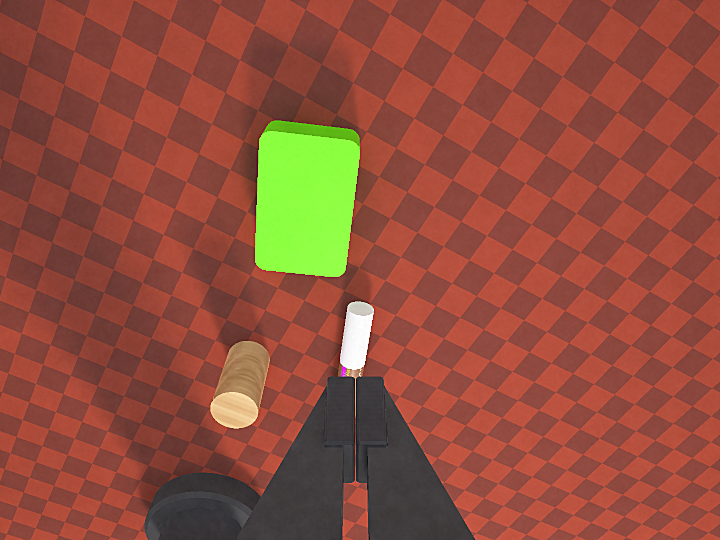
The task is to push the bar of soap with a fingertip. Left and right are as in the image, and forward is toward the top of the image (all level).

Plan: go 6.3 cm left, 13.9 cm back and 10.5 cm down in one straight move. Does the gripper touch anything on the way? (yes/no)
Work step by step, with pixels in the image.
Path of the gripper's tip: [355, 395] to [235, 469]
Height above the table: 19.2 cm to 8.7 cm
Nothing is in the way.
Answer: no
